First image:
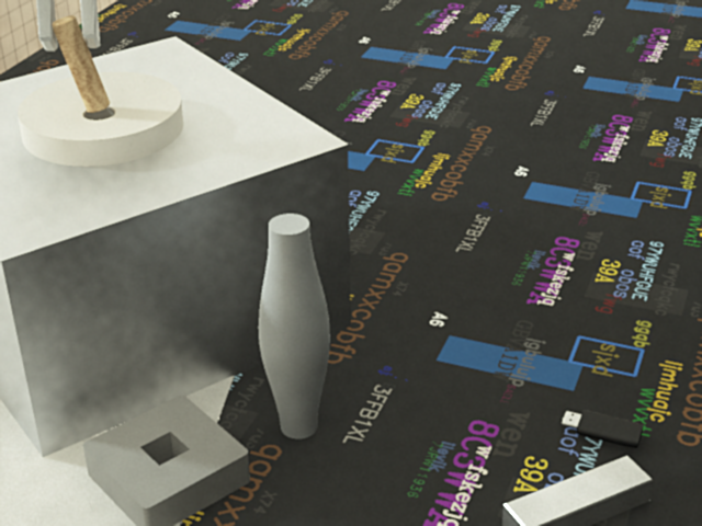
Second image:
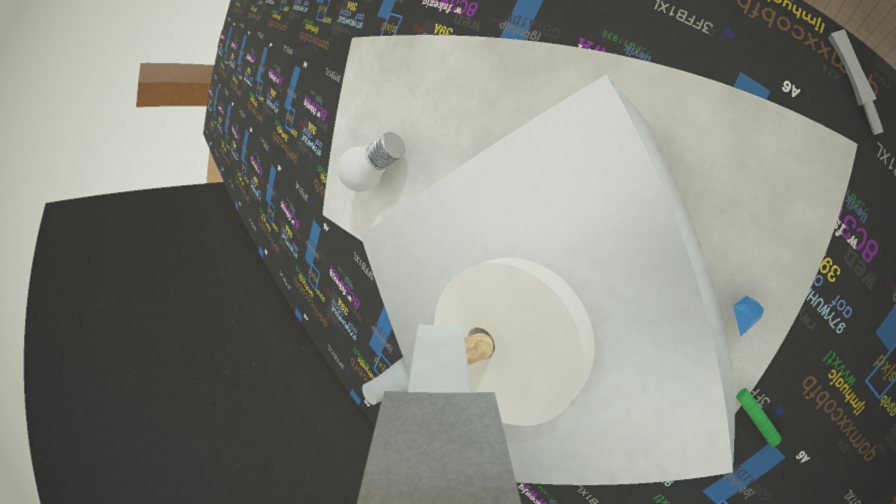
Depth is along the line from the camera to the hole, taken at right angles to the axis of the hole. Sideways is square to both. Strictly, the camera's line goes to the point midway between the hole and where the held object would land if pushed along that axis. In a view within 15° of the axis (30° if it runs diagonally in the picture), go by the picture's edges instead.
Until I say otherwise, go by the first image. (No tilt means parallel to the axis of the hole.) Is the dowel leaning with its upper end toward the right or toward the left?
Its upper end is leaning toward the left.

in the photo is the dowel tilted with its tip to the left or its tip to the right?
right

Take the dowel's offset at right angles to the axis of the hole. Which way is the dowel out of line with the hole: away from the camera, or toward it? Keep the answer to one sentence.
It is out of line away from the camera.

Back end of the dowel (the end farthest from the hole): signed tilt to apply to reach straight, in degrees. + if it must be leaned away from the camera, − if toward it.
-10°
